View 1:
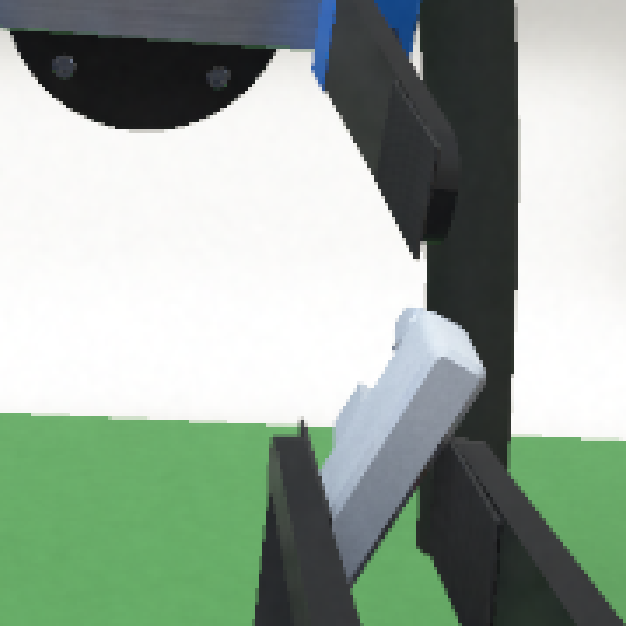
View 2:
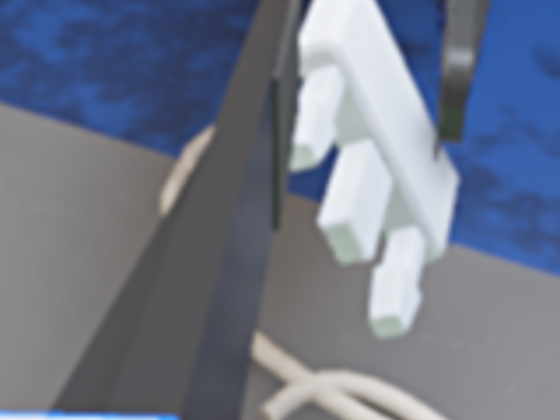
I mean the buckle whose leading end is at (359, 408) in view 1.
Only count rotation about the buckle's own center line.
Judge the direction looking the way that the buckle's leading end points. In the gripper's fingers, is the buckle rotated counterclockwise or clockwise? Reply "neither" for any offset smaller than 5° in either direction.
Clockwise

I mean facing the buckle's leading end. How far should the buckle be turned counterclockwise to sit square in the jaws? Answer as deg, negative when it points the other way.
-27.7

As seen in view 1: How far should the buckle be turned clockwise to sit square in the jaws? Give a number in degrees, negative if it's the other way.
-27.7

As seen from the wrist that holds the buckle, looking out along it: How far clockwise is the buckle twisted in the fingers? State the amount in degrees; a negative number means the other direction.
27.7

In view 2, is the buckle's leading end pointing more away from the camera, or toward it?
Toward

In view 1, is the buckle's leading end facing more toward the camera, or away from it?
Away
